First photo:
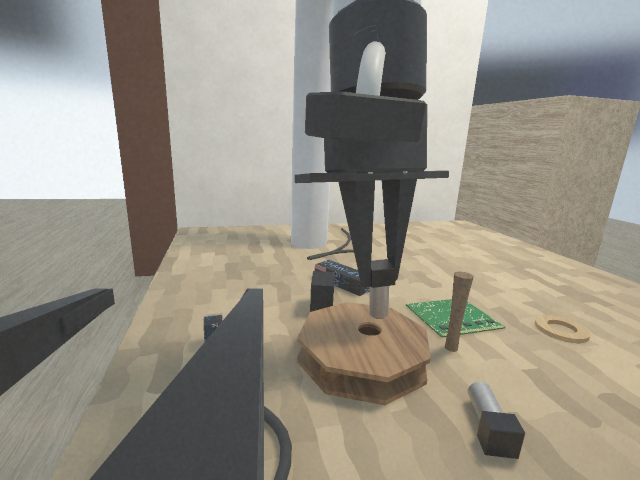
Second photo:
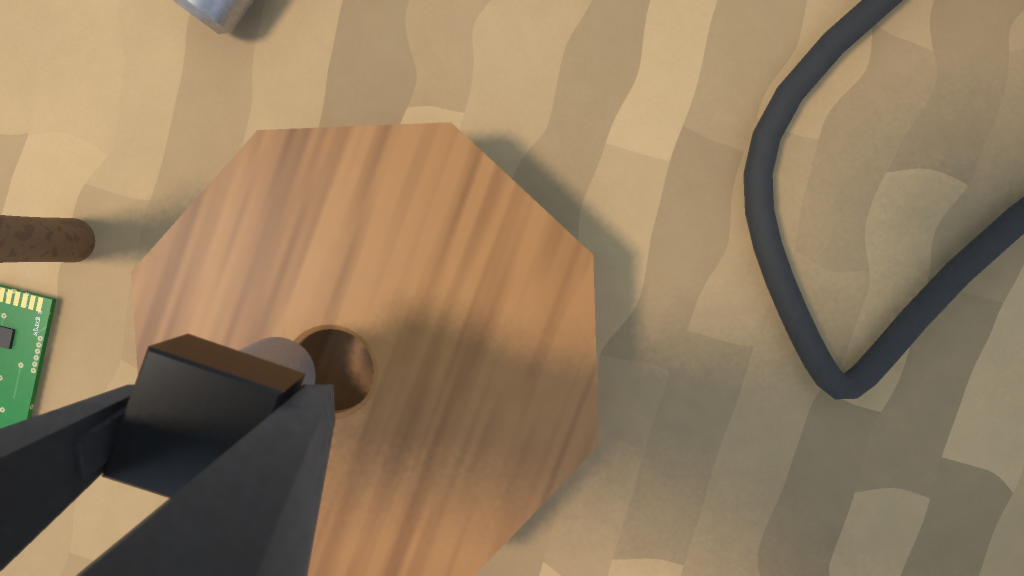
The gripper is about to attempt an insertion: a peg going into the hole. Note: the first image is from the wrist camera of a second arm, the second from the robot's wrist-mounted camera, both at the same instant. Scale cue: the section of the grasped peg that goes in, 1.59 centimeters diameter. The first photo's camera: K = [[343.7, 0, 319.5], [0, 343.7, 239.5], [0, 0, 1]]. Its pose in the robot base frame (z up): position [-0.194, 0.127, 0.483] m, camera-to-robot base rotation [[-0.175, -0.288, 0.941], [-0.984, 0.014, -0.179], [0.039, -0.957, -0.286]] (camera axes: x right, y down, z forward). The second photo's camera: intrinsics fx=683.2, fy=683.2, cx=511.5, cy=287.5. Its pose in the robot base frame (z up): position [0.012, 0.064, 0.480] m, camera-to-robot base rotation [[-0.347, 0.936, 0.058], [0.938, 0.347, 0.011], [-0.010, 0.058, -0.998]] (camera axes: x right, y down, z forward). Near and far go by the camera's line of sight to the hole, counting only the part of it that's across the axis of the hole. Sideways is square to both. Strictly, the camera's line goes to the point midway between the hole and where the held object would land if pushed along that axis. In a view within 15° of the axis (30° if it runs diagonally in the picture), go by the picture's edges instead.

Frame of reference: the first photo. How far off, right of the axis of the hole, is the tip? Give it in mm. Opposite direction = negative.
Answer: 7
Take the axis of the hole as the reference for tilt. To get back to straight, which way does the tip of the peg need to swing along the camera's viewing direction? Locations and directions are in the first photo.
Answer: Toward the camera
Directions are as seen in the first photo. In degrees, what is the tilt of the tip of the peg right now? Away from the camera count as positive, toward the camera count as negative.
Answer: +4°
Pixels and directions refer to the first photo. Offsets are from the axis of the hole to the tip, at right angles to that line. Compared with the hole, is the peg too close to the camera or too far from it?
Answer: Too far
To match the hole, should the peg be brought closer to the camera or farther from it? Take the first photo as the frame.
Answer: Closer
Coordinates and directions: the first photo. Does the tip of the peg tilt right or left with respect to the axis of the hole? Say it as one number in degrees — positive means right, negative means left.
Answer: 4
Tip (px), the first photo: x=378, y=315
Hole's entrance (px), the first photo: x=369, y=328
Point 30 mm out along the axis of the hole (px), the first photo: x=372, y=296
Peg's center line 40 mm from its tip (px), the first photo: x=379, y=272
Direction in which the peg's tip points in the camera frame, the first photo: [0.04, 0.94, 0.33]
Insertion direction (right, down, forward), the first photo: [-0.04, 0.96, 0.29]
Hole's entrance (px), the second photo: x=329, y=372
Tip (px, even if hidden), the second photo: x=278, y=373
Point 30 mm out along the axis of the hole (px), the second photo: x=284, y=402
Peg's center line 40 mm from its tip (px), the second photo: x=210, y=422
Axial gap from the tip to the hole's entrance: 12 mm
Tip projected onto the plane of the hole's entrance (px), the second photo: x=296, y=364
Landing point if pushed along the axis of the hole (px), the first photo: x=377, y=327
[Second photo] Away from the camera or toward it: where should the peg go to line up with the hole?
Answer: Toward it
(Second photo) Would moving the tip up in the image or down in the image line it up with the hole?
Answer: Down
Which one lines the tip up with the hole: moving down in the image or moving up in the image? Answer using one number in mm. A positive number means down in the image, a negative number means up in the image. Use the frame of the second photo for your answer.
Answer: 5
